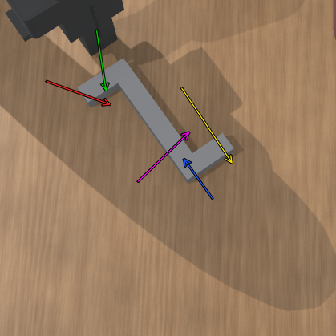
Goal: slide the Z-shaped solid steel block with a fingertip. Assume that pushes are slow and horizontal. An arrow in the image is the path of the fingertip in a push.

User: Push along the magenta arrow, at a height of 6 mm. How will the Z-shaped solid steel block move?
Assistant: It slides, and turns counterclockwise by about 30° (seen from above).
